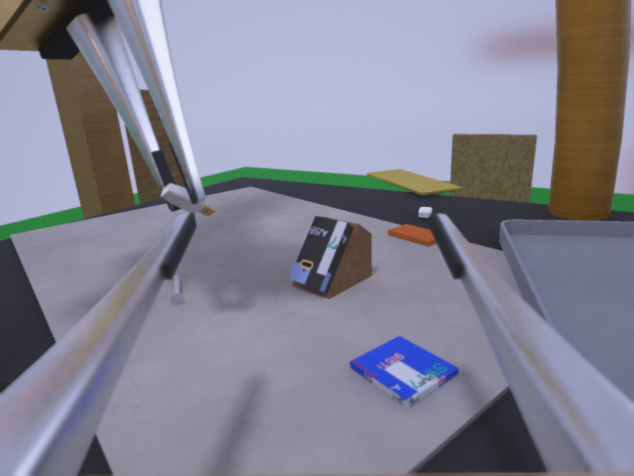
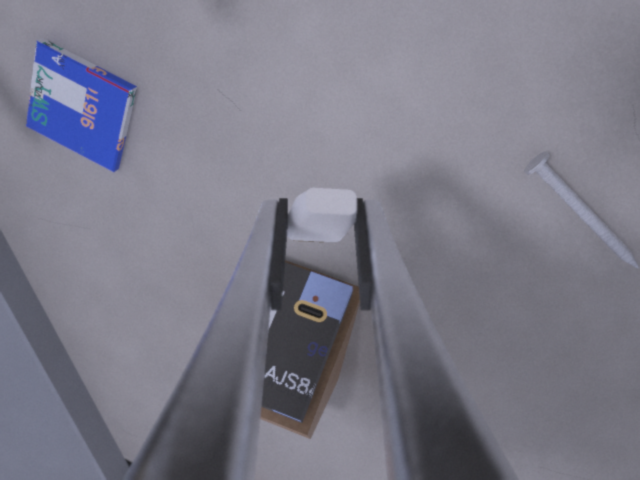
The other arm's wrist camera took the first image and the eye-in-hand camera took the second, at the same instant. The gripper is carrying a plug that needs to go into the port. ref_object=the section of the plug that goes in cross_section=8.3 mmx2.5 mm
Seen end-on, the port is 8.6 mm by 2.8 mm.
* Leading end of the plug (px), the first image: x=211, y=212
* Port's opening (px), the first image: x=306, y=264
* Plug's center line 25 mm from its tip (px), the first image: x=166, y=190
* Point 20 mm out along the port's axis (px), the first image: x=286, y=253
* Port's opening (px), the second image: x=310, y=311
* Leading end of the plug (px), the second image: x=308, y=236
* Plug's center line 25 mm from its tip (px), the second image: x=331, y=201
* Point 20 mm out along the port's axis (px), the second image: x=306, y=294
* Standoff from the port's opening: 75.5 mm
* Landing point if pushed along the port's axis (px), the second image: x=325, y=318
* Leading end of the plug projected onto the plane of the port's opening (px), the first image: x=301, y=261
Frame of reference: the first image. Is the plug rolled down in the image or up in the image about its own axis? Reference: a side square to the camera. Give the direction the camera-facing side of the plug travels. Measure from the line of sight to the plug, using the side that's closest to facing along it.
Up
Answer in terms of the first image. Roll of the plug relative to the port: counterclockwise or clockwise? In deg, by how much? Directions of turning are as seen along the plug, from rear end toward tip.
Counterclockwise, 22 degrees
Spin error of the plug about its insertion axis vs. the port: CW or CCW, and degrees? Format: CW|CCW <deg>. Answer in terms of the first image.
CCW 22
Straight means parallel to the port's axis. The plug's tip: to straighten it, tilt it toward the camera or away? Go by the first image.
Away, by 14°.
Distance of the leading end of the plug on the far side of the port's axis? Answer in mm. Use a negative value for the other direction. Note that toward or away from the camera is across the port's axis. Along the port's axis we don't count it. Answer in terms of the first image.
5.2
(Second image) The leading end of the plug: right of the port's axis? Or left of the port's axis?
Right
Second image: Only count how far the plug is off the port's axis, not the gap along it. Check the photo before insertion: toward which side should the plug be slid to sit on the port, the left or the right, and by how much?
The left, 4.6 mm
